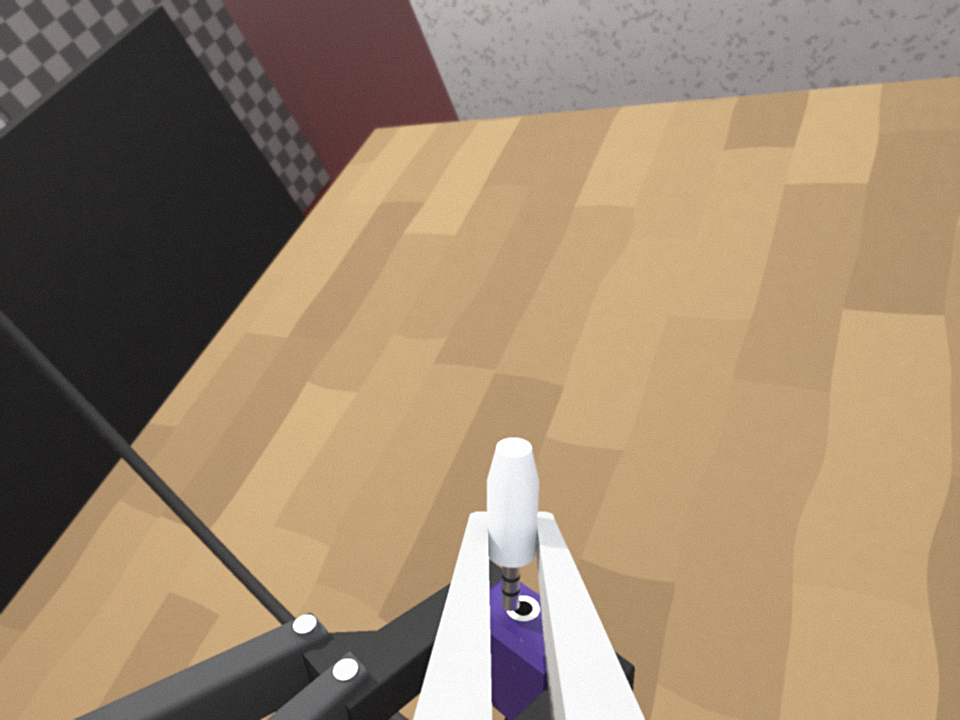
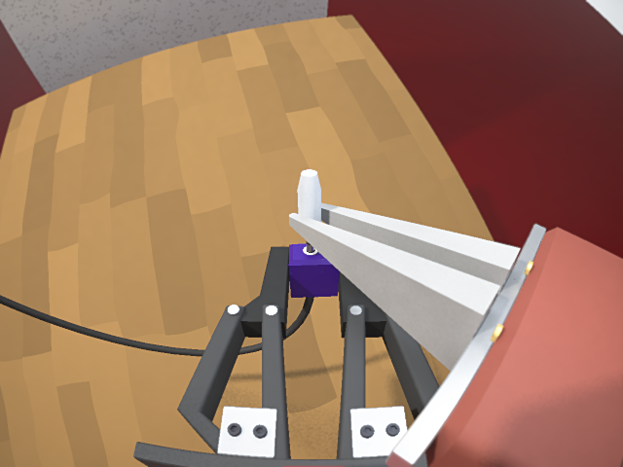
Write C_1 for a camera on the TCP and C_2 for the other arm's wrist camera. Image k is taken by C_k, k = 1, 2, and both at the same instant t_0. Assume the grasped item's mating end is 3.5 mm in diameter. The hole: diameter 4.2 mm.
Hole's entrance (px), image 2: (310, 250)
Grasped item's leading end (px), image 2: (310, 250)
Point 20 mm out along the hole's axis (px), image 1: (525, 528)
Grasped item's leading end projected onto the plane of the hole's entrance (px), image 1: (510, 616)
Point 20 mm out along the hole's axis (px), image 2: (310, 212)
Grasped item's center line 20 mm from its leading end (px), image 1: (512, 524)

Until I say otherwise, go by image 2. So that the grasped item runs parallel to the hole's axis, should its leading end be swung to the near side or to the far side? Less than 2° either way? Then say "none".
none
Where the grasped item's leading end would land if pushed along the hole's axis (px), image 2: (310, 255)
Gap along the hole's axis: 3 mm

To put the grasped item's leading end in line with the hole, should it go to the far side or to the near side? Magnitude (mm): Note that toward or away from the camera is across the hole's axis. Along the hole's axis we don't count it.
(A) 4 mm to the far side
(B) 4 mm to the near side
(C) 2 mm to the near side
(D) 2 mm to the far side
A

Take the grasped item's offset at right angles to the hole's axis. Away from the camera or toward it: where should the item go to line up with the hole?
Away from it
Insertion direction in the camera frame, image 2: [0.00, 0.82, 0.58]
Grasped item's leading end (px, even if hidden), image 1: (510, 606)
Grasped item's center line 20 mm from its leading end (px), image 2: (309, 210)
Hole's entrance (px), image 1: (522, 608)
